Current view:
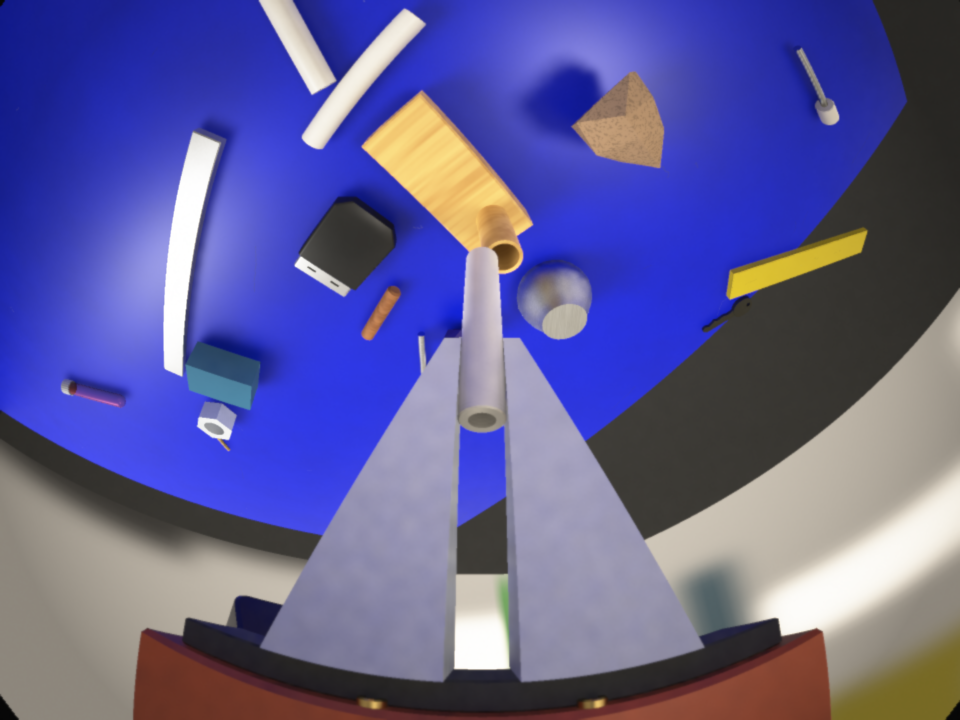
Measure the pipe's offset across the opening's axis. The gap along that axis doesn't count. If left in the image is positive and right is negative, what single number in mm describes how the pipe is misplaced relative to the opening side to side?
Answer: +8.1 mm

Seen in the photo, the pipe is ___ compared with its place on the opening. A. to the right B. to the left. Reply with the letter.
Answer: B

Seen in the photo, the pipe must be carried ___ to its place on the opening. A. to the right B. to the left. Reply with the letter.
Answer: A

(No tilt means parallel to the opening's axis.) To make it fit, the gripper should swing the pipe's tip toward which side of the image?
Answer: Left

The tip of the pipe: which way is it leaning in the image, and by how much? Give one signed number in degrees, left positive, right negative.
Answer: -6°
